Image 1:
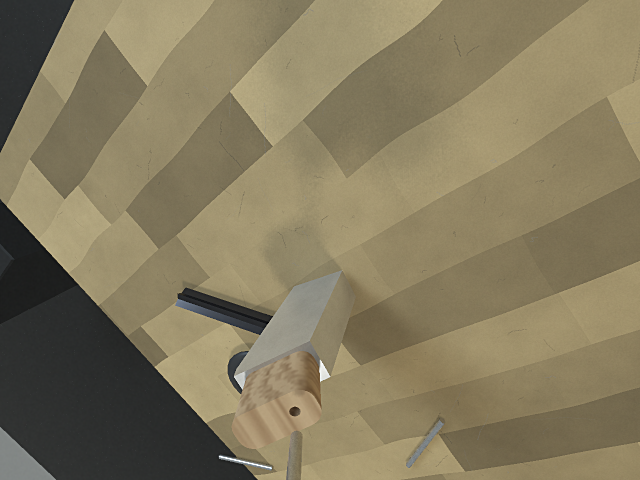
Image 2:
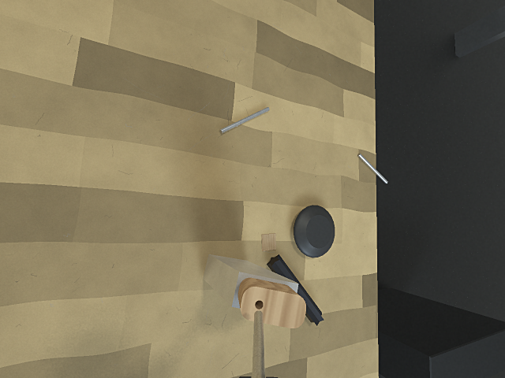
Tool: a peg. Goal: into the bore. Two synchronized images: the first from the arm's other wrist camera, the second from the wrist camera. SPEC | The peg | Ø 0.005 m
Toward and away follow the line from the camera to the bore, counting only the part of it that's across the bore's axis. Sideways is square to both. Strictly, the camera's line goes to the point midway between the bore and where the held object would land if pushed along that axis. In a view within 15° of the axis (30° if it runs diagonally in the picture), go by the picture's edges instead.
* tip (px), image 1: (296, 436)
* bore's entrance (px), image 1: (294, 411)
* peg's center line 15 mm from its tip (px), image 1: (294, 464)
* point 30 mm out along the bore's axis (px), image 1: (290, 477)
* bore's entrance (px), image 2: (259, 304)
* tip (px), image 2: (258, 314)
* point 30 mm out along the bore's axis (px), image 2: (267, 323)
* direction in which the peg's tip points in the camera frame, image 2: [0.03, 0.00, 1.00]
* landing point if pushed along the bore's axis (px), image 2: (255, 306)
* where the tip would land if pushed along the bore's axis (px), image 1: (298, 407)

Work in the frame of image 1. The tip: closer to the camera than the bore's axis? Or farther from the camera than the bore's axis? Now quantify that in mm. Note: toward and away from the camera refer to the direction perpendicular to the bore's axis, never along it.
2 mm closer

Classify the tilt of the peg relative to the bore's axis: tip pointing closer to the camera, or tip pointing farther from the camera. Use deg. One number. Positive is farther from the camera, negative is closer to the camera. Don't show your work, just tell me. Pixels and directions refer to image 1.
13

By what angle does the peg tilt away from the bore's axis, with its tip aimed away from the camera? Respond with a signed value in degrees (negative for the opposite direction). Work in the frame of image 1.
13
